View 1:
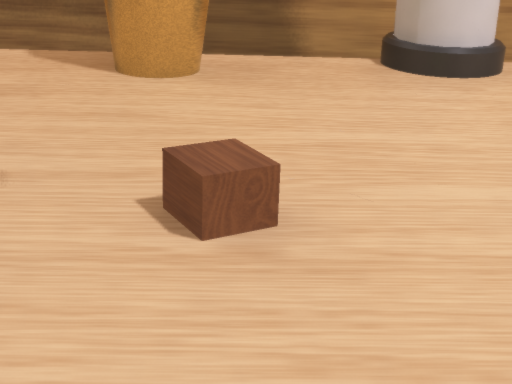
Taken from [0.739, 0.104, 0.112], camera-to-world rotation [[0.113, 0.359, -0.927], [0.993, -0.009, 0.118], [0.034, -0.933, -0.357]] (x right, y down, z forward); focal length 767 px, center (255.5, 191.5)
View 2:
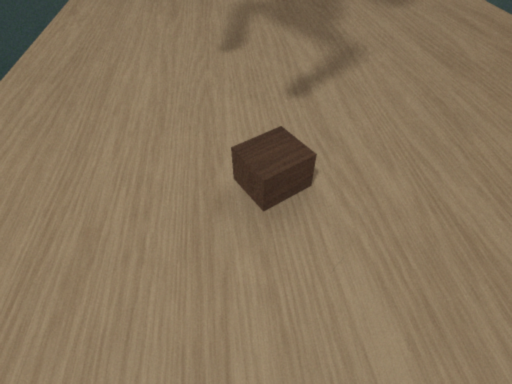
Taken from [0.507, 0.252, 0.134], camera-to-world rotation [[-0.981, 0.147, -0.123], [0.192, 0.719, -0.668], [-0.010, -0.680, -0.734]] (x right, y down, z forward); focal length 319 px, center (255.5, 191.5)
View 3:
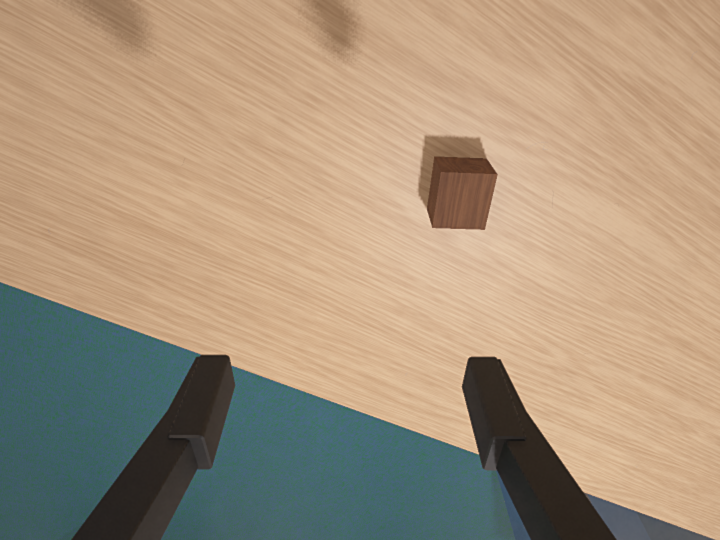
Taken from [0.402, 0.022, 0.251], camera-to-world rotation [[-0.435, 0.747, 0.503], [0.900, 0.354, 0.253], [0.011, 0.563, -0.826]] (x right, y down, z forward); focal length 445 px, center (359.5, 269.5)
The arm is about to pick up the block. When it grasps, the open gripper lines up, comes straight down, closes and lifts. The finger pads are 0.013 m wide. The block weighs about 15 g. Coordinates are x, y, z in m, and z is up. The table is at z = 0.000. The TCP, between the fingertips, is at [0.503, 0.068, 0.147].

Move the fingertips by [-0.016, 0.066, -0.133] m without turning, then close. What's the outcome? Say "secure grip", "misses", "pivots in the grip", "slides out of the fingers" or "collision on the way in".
secure grip

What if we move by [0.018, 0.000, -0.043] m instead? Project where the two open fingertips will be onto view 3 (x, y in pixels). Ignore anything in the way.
[243, 322] and [421, 323]
